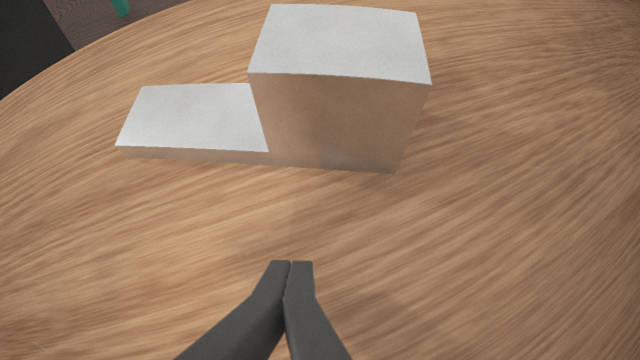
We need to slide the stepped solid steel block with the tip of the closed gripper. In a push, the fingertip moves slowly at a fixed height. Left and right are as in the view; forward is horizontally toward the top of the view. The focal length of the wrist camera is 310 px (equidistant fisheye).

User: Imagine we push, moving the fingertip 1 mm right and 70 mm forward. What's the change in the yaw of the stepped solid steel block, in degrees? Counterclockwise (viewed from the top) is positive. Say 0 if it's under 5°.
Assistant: 0

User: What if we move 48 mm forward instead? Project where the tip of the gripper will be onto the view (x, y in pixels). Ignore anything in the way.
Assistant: [295, 170]

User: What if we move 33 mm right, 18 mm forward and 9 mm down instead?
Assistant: [370, 239]
